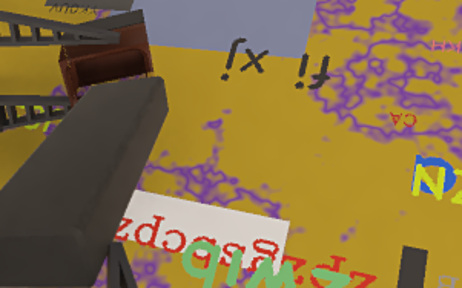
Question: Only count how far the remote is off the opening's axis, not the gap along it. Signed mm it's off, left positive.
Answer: -8.8 mm
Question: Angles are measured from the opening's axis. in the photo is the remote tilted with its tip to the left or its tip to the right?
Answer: right
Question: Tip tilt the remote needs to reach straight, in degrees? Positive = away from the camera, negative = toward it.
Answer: -8°
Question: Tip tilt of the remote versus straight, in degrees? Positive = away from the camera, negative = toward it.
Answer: +8°
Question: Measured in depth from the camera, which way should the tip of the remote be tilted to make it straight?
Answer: Toward the camera
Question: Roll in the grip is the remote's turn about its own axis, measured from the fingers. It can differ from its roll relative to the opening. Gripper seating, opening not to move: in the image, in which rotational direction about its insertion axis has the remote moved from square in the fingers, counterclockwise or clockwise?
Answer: Counterclockwise
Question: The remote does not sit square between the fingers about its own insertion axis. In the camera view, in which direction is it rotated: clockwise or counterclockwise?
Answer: Counterclockwise
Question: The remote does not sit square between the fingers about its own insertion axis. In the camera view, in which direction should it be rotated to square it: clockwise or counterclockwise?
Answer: Clockwise
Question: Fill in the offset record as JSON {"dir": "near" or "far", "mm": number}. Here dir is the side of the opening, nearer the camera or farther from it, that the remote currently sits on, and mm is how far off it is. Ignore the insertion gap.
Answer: {"dir": "near", "mm": 5.7}
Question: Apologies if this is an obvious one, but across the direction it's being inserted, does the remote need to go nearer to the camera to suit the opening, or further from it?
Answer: further
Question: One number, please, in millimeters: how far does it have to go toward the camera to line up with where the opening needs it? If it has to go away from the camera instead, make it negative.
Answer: -5.7 mm
